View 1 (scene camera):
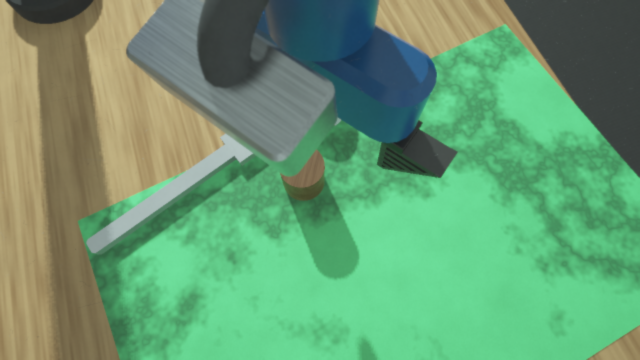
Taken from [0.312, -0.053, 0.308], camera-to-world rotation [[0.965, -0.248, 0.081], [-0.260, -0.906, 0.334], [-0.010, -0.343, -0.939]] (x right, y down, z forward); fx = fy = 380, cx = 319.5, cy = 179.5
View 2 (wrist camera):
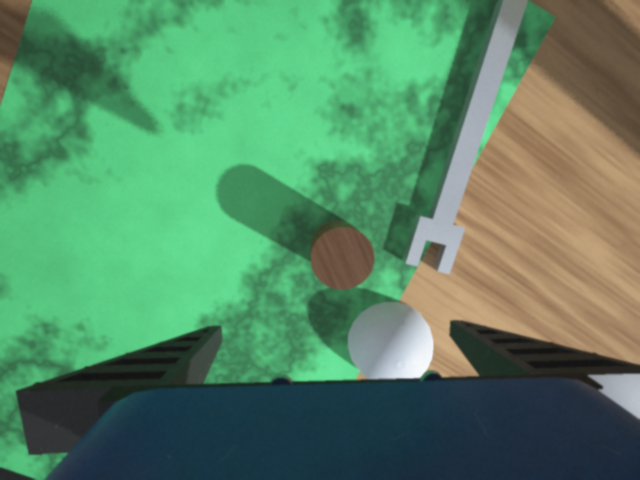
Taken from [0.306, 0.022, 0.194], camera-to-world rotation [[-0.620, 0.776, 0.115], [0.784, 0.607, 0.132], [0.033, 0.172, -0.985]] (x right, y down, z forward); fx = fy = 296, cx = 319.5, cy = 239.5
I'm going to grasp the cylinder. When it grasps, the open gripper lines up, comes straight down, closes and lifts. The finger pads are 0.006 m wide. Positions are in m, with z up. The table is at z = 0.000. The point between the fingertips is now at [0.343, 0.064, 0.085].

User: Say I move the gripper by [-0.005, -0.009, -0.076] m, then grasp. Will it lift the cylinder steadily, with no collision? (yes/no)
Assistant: yes

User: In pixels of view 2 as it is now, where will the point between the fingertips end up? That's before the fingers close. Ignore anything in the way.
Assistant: [321, 260]

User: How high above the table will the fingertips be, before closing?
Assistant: 0.009 m
